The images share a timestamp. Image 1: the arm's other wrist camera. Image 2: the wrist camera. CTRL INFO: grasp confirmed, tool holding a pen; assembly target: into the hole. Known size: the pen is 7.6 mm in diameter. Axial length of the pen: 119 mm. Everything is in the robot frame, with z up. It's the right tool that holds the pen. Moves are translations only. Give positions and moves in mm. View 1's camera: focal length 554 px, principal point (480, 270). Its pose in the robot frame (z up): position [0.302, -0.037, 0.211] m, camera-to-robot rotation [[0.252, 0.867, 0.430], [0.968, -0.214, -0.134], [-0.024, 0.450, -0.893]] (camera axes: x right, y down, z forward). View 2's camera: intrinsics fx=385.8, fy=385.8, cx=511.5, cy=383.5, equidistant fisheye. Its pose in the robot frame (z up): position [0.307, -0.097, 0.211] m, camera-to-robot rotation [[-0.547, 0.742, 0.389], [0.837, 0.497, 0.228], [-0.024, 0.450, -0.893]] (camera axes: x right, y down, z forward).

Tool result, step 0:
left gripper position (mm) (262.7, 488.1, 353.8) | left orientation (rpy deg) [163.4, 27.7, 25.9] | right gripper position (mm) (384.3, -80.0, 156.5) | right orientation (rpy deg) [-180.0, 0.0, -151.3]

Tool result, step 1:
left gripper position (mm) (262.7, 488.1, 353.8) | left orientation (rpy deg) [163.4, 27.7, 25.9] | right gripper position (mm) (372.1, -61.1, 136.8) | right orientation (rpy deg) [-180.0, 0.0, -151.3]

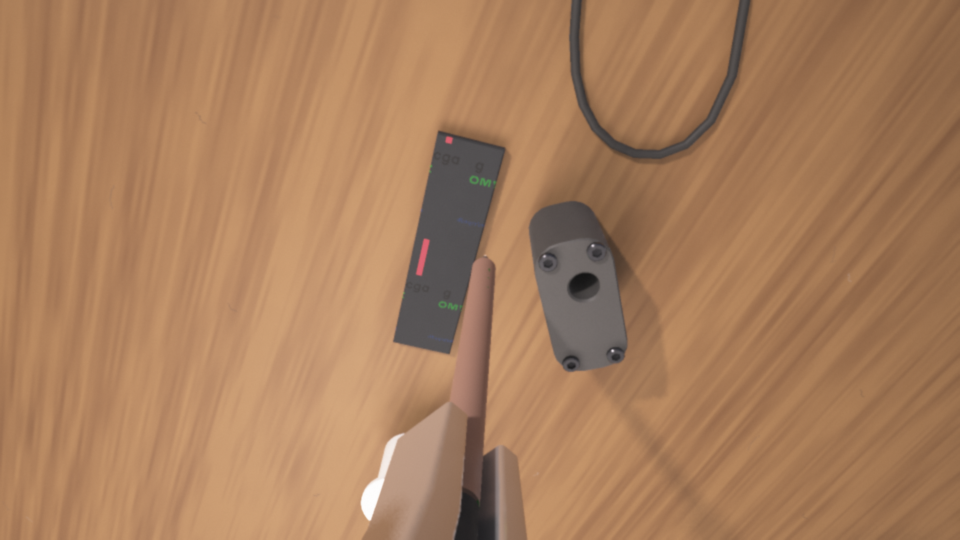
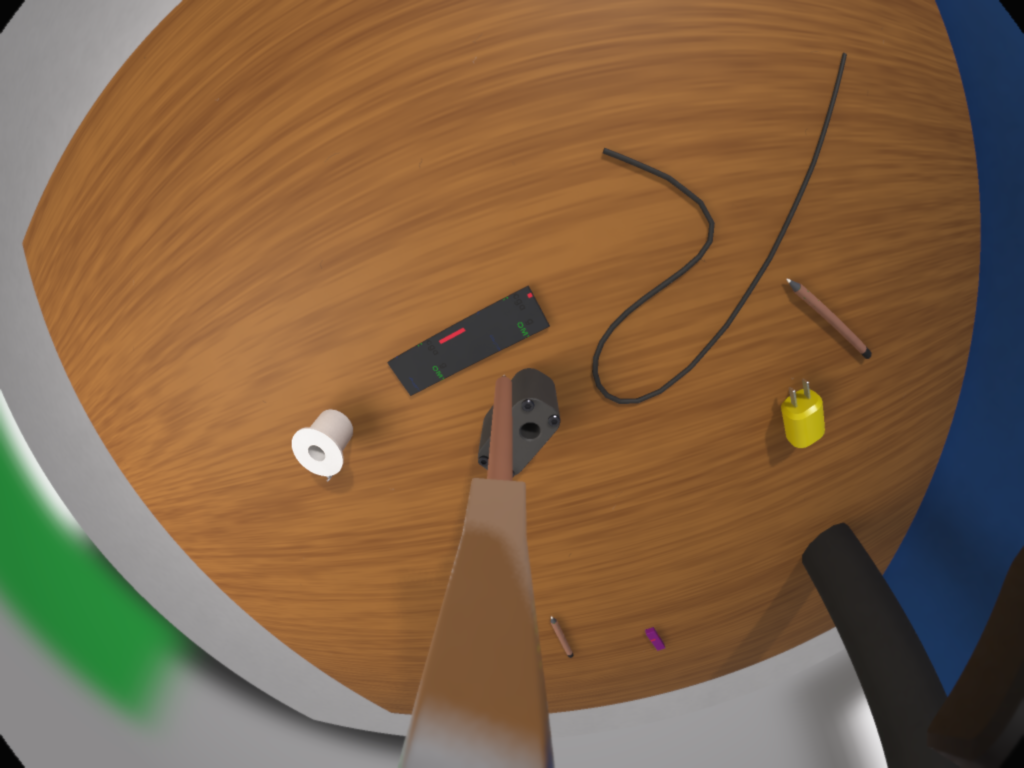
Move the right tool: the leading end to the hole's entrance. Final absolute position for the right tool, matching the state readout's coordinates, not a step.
(393.9, -30.5, 133.3)
